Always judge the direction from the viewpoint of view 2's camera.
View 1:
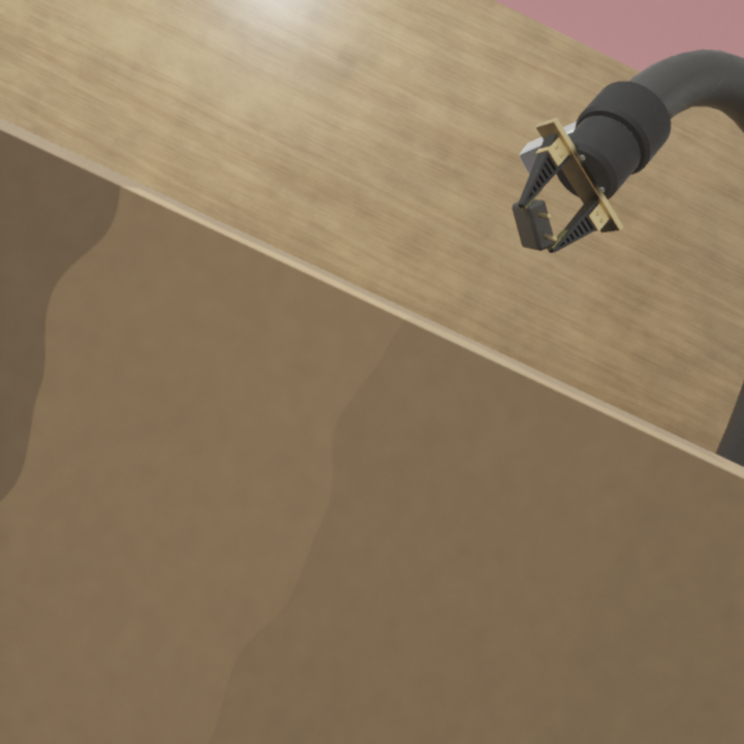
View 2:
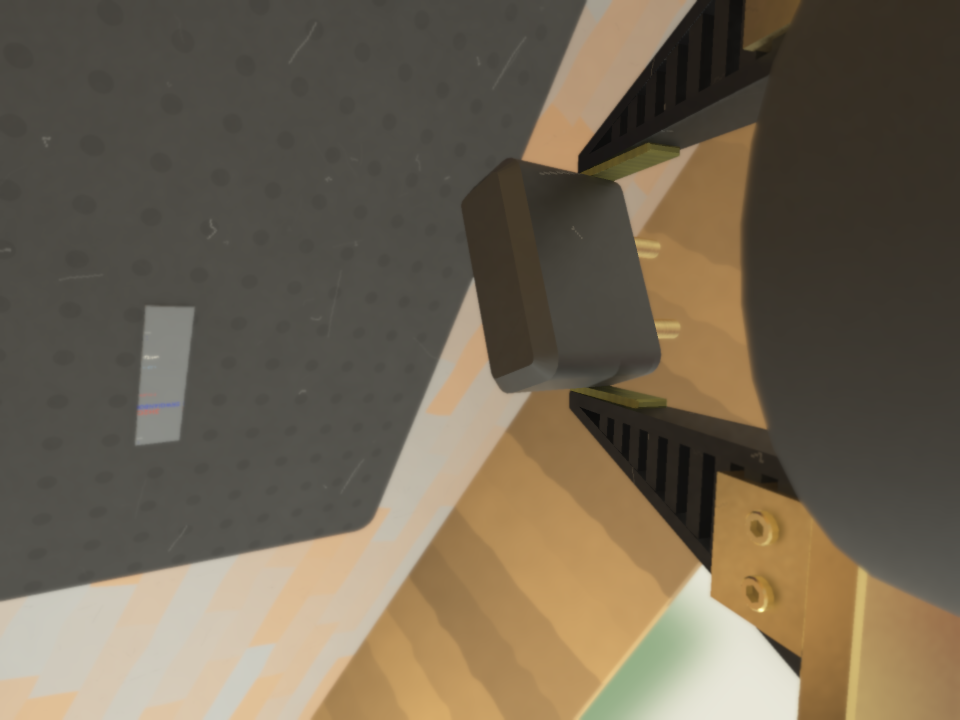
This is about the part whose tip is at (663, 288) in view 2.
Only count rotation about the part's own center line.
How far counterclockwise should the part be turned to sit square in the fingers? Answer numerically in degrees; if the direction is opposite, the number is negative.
-19
